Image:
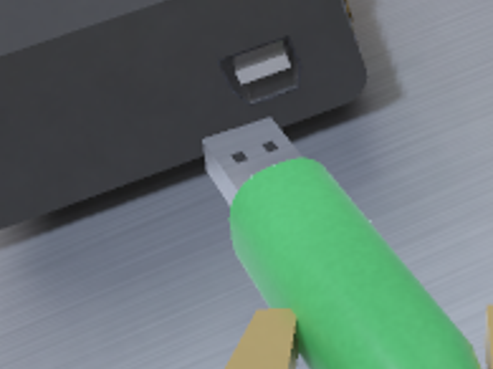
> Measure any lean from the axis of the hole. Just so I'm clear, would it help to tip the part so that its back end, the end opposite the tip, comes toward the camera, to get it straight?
No
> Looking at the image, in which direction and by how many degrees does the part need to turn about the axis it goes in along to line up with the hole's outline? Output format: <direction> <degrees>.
counterclockwise 15
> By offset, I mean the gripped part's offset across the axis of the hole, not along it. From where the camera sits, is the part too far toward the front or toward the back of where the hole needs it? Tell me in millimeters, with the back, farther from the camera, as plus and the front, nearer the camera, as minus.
+2.3 mm
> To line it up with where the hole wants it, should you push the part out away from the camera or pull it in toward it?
Pull in
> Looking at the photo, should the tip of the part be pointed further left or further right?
It should be pointed further right.
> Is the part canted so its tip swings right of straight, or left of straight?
Left
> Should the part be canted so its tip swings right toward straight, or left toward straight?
Right
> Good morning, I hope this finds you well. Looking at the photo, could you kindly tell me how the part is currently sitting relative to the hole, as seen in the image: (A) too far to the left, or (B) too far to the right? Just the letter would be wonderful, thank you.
A
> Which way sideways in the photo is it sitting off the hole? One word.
left
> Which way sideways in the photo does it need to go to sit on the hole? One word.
right
